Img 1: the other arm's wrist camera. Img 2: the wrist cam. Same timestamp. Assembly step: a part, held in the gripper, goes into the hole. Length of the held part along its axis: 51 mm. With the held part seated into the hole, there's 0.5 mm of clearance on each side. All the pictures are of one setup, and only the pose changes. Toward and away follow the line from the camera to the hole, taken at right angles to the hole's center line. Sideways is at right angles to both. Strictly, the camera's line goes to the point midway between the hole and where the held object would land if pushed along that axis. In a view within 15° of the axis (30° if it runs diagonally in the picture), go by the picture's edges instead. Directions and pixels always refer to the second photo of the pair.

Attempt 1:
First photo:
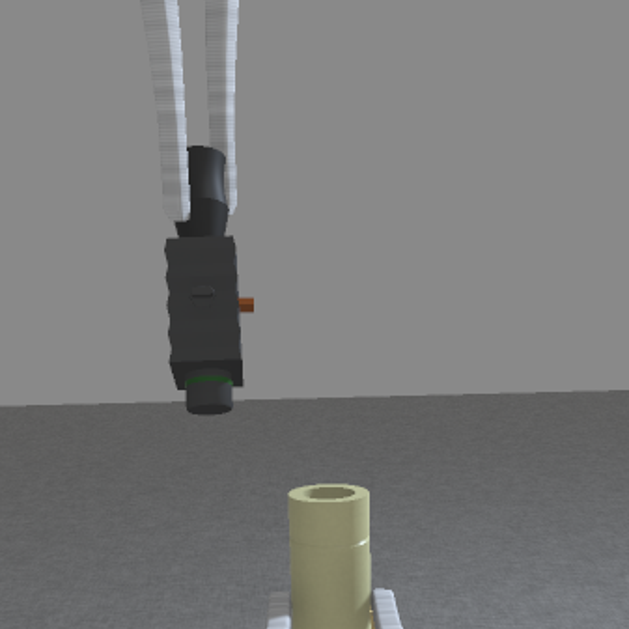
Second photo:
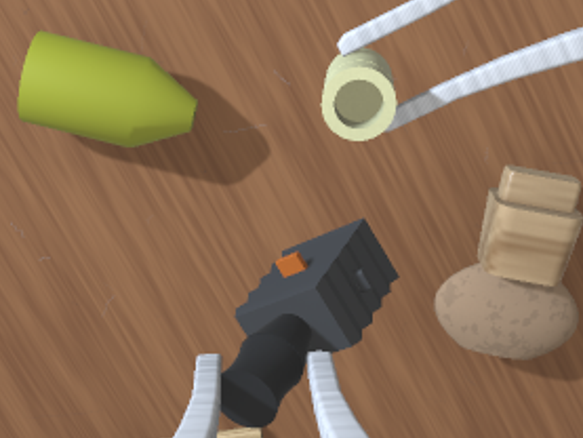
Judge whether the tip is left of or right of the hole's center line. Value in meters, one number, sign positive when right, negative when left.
-0.0003

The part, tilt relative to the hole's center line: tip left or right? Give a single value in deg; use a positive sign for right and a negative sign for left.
18

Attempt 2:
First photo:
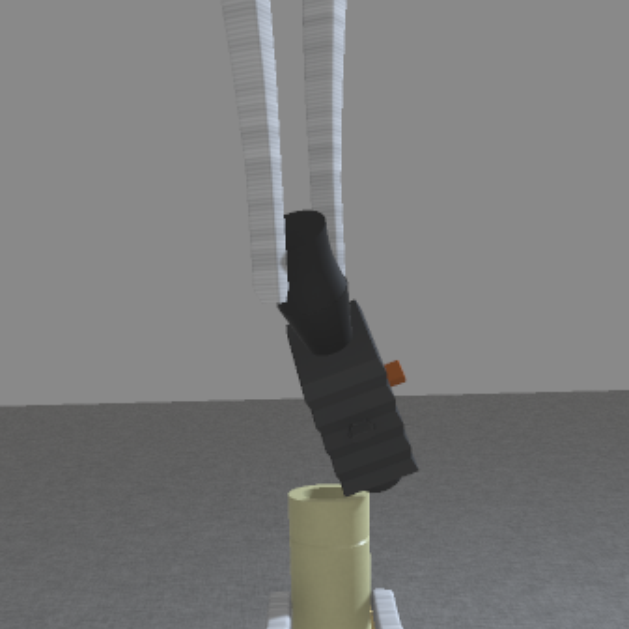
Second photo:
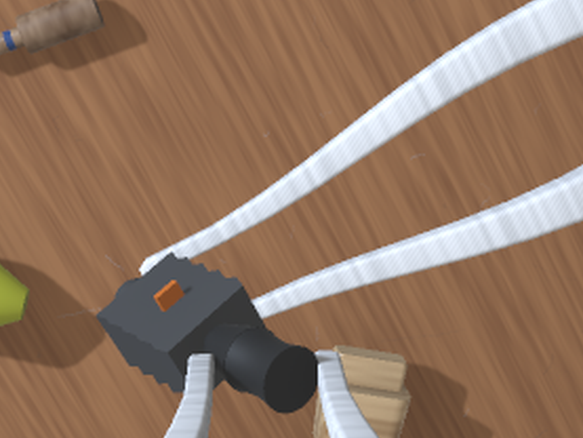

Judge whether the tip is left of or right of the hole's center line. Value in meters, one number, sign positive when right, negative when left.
-0.0065

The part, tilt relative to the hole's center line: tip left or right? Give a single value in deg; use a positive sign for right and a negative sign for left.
-34

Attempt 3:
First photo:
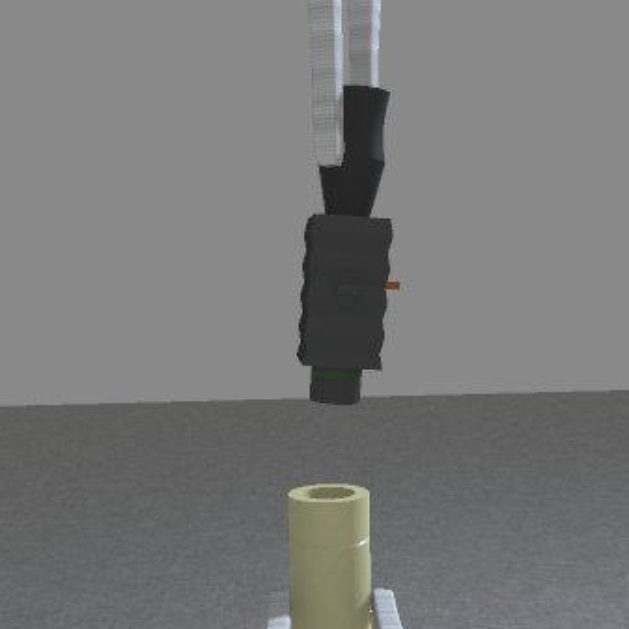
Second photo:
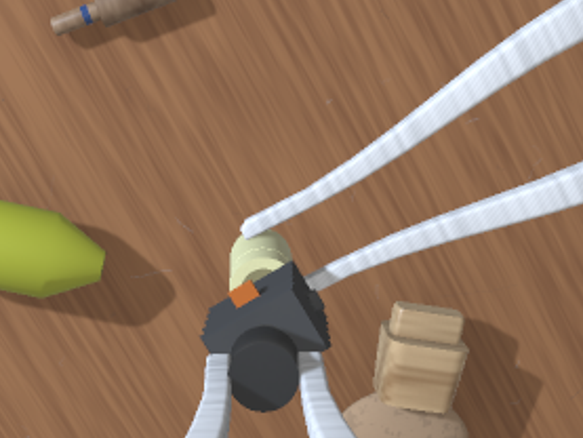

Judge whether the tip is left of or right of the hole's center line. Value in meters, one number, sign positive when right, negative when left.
0.0007

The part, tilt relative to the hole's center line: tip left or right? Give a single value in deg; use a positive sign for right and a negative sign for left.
2

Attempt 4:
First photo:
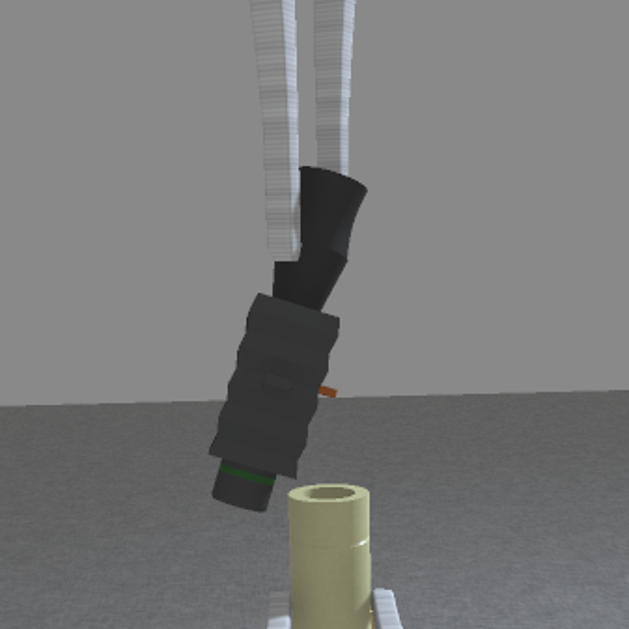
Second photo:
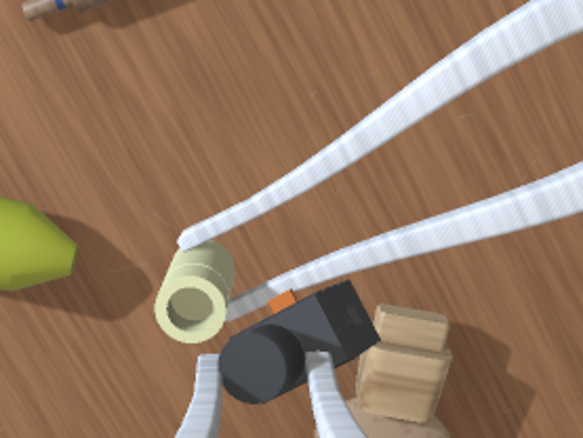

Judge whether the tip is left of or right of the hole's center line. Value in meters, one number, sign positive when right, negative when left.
0.0286

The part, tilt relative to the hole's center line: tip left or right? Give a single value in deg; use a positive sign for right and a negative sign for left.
17

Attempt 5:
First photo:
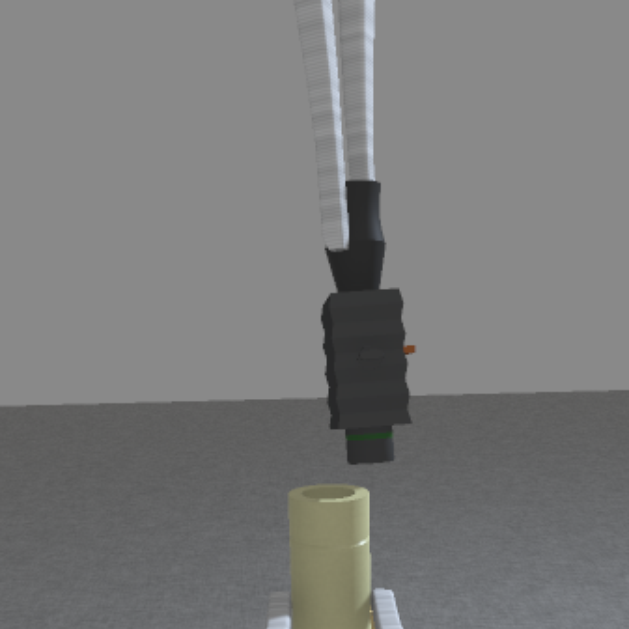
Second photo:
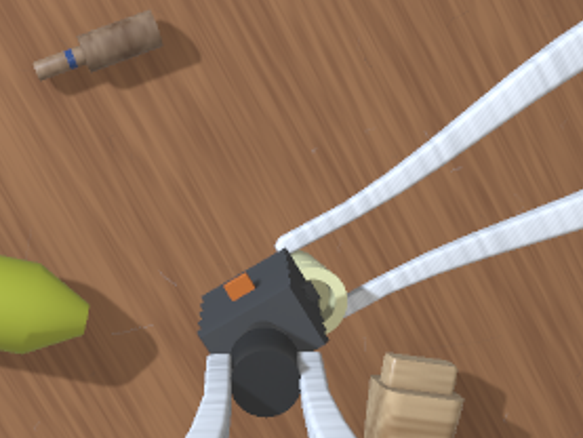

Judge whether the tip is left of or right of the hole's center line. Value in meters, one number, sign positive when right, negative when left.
-0.0113

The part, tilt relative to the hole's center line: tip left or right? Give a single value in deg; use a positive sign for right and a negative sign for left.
6

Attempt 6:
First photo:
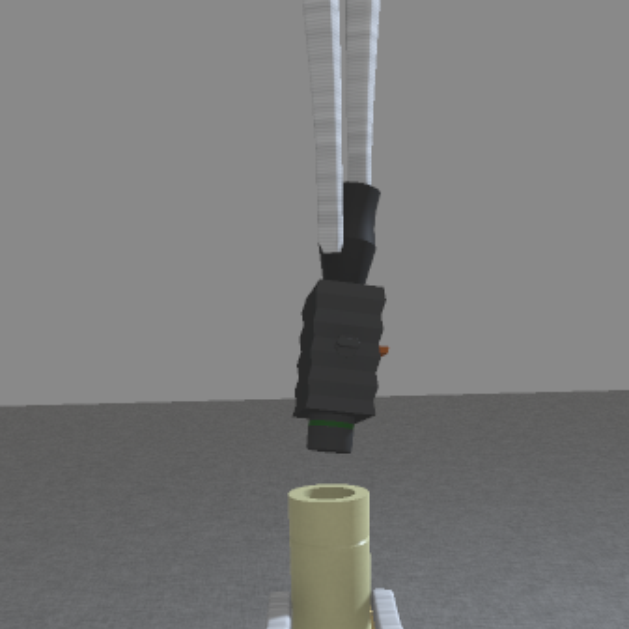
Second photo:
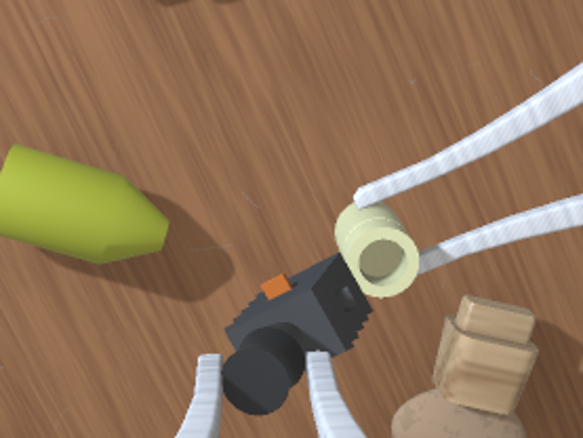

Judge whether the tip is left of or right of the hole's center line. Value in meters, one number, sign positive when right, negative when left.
-0.0137

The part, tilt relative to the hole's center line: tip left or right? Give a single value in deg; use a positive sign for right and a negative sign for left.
15
